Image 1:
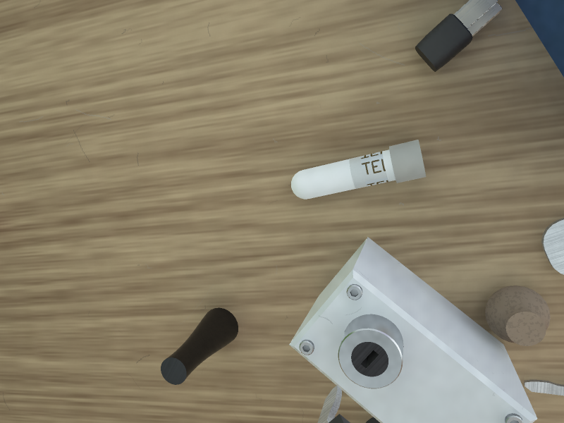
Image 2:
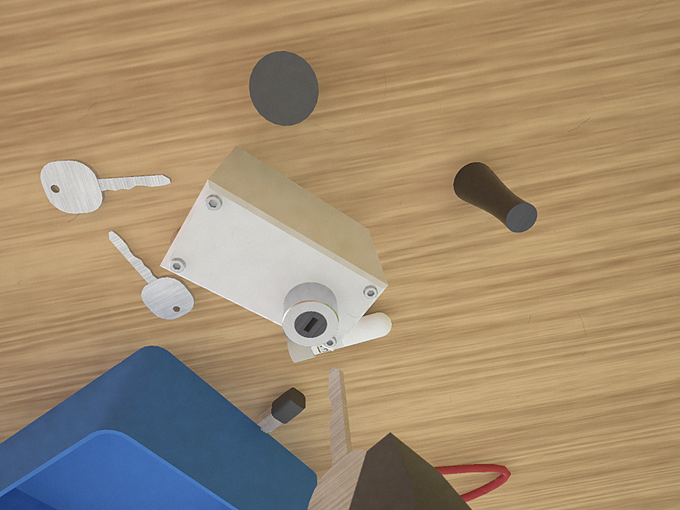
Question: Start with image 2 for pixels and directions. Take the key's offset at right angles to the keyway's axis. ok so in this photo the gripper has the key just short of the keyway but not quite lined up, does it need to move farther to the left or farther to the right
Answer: farther to the left
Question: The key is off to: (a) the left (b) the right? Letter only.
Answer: b
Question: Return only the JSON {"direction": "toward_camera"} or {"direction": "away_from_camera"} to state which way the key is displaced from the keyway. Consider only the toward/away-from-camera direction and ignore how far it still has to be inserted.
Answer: {"direction": "away_from_camera"}
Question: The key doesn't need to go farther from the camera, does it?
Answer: No, it doesn't.
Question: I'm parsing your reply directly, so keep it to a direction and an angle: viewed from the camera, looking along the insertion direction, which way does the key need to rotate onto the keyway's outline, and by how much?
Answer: counterclockwise 6.1°
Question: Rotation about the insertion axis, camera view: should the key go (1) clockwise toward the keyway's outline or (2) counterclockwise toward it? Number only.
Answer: 2
